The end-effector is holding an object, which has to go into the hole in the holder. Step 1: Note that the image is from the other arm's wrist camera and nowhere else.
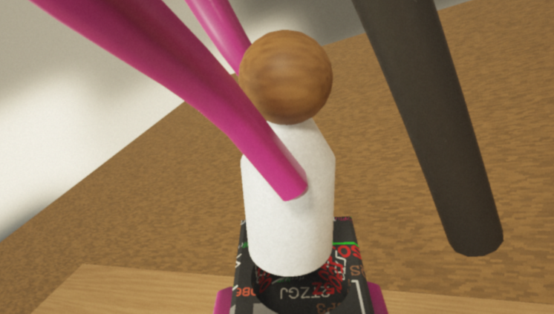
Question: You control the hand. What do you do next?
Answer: Move the object 2.5 mm right. Then push it straight in.
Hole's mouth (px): [301, 274]
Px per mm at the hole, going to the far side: 3.0
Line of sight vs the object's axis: 47 degrees
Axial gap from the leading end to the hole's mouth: 10.2 mm
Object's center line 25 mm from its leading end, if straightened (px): [288, 158]
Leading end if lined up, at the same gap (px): [300, 244]
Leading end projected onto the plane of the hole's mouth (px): [291, 275]
